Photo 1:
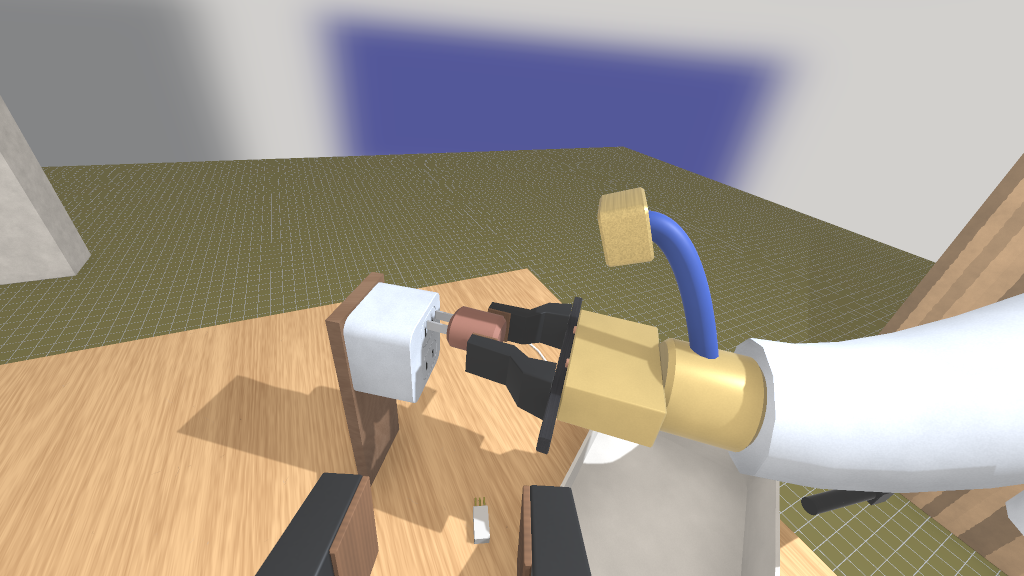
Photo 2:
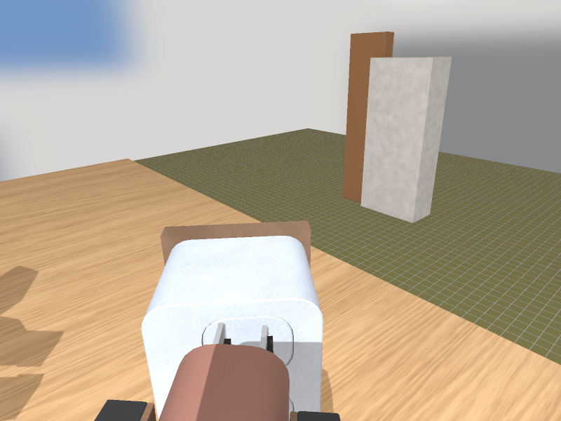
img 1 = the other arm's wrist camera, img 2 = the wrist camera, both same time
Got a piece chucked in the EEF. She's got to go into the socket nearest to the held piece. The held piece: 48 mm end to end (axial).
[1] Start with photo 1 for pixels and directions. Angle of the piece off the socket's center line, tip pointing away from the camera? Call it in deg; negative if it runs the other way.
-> 5
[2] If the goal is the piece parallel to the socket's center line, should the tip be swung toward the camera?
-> Yes
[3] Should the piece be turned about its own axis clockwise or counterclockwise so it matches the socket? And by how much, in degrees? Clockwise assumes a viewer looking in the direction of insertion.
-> 3° counterclockwise
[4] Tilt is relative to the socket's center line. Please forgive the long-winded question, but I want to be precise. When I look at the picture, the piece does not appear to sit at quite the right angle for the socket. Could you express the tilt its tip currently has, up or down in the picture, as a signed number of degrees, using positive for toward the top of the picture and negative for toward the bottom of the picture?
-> +4°
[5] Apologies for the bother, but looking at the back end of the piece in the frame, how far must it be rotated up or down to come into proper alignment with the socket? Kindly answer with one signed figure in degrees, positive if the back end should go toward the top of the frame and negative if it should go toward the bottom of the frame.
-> +4°
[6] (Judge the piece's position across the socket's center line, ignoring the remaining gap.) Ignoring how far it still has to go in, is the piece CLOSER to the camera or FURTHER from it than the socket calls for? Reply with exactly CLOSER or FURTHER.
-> CLOSER
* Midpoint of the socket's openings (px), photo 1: (428, 326)
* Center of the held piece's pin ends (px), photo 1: (431, 319)
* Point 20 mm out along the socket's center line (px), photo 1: (457, 331)
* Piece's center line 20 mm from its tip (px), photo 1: (459, 326)
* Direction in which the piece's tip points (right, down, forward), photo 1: [-0.95, -0.22, 0.20]
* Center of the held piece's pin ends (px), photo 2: (243, 331)
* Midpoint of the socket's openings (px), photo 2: (248, 346)
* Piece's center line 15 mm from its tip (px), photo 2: (235, 370)
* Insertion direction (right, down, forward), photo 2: [-0.07, -0.38, 0.92]
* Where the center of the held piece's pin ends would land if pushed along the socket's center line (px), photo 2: (243, 327)
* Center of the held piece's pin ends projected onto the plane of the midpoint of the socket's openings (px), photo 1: (428, 318)
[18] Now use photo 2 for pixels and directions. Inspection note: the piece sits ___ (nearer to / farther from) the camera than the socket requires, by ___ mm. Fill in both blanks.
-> Nearer to, 7.4 mm
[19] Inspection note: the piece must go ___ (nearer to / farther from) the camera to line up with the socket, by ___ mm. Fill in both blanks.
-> Farther from, 7.4 mm
